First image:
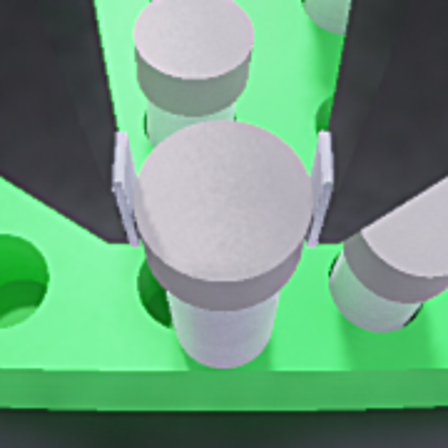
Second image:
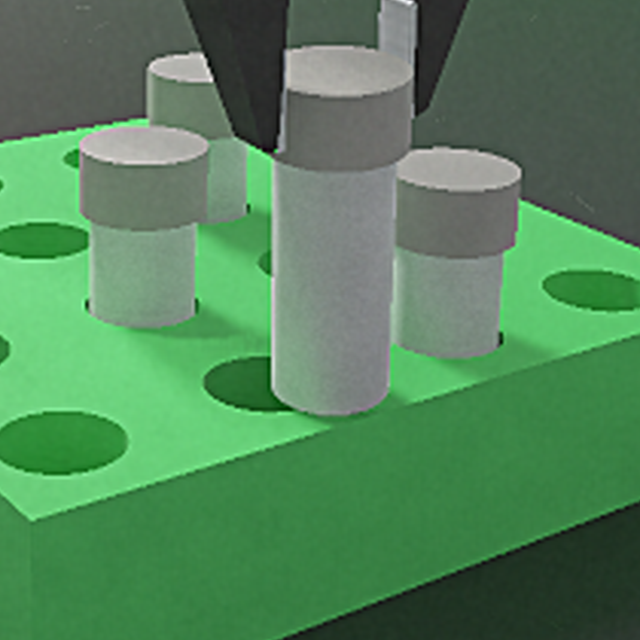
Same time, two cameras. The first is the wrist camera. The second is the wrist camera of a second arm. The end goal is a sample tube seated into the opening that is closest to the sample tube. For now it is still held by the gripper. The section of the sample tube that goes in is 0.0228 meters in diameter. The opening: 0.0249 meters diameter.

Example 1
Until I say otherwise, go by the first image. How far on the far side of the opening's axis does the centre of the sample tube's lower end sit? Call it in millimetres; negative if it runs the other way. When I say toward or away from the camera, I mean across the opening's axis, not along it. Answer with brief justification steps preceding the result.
The first image: tip at (223, 321), opening at (189, 282)
The second image: tip at (329, 388), opening at (266, 383)
Let g be the gap along the axis, d the offset away from the first image's camera, and s the offset to the right in the first image
s ≈ 9.0 mm
In the first image it looks -8.5 mm out along the axis: 0.38 g + 0.92 d - 0.06 s = -8.5
In the second image it looks -0.5 mm out along the axis: 0.9 g + 0.37 d + 0.21 s = -0.5
Solving: g = 1.1 mm, d = -9.1 mm
Answer: -9.1
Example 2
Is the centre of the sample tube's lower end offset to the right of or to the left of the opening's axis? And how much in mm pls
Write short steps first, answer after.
Tip at (223, 321), opening at (189, 282)
Gap along the axis ≈ 1.0 mm
Pushed straight in, it lands at (223, 322)
Its miss has a component of 38.3 px to the right
Scale that way ≈ 4.26 px/mm
Offset = 38.3 / 4.26 = 9.0 mm
Answer: Right, 9.0 mm
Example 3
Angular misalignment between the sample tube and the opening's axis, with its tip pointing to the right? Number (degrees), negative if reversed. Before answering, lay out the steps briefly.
Tip at (223, 321)
50 mm back along its center line: (223, 236)
If it were straight, that would be at (241, 222)
The difference has a component of 16.8 px to the left
At about 5.88 px/mm, that's 16.8 / 5.88 = 2.9 mm
Its upper end leans asin(2.9 / 50) = 3° that way, so its tip points to the right
Answer: 3
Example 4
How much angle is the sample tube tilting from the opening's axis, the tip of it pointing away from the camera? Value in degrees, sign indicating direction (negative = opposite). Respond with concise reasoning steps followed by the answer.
If it were straight, the sample tube would be seen about 20° from end-on
It's seen about 17° from end-on
Its upper end leans 20 - 17 = 3° nearer to the camera, so its tip points further from the camera
Answer: 3
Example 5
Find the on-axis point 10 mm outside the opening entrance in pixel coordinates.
(190, 265)
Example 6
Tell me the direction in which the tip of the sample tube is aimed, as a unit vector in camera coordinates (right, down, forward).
[0.00, 0.38, 0.93]
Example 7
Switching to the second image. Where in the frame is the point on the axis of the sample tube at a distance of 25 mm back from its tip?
(332, 271)
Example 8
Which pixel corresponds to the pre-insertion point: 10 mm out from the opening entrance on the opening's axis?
(267, 336)
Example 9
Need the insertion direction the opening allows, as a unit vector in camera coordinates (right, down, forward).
[-0.02, 0.96, 0.27]
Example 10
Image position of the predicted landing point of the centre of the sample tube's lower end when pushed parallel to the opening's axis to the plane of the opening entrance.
(329, 393)
